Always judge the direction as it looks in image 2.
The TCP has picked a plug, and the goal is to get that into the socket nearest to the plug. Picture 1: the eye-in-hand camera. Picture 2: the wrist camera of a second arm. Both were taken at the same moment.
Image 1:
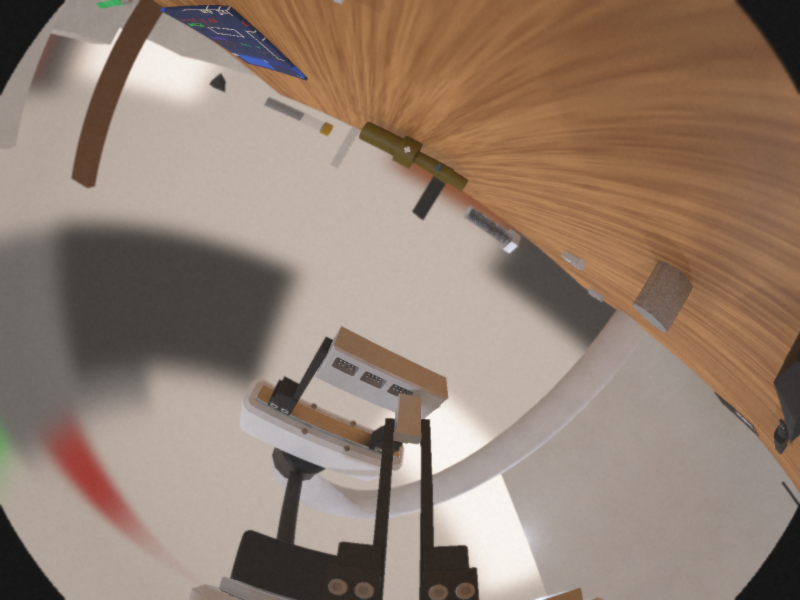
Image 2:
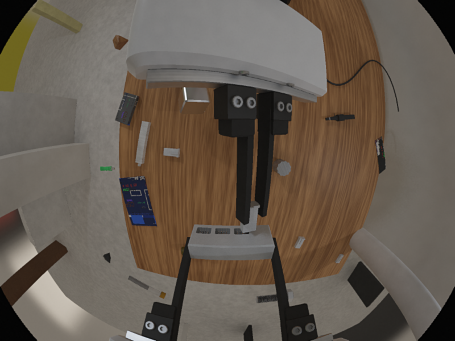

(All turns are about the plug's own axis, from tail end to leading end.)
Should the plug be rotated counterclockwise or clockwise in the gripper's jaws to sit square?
Counterclockwise
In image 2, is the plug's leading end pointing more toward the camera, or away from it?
Away
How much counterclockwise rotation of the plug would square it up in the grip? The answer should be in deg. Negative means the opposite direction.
+16
